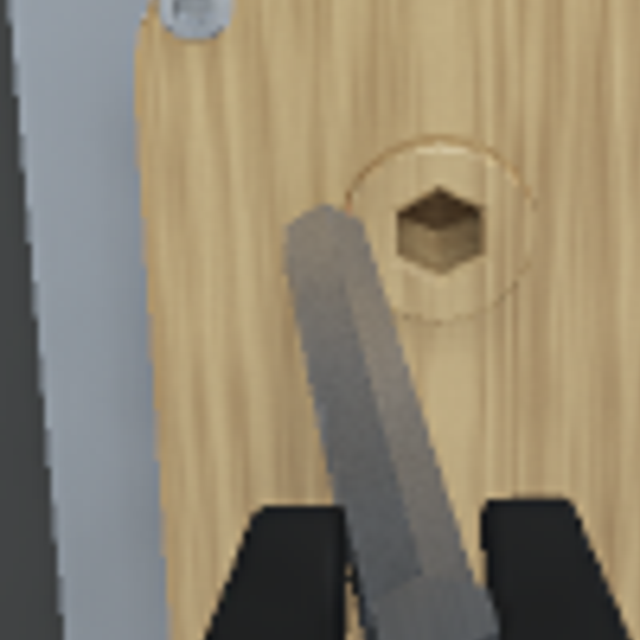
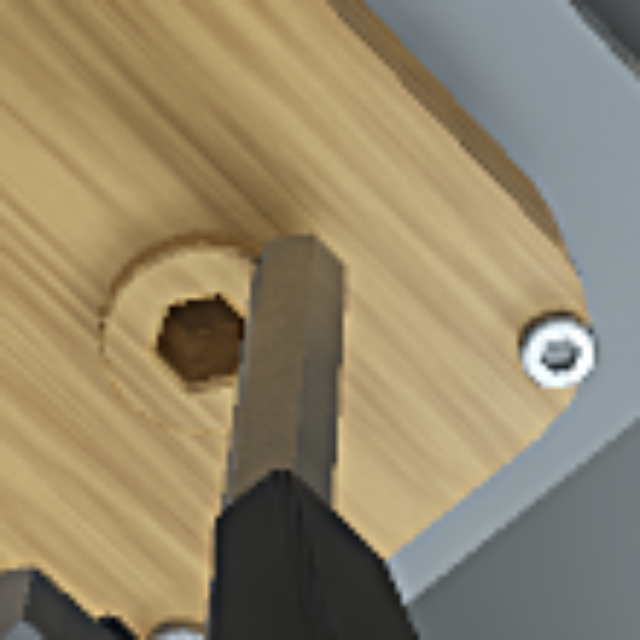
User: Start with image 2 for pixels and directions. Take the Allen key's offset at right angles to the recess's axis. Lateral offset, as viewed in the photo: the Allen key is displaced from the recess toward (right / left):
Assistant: Right
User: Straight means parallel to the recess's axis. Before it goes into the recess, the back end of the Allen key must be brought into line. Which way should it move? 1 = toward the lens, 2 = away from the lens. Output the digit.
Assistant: 1
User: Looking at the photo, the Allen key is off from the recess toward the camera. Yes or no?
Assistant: Yes
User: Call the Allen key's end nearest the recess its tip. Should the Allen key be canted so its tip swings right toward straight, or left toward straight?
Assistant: Left
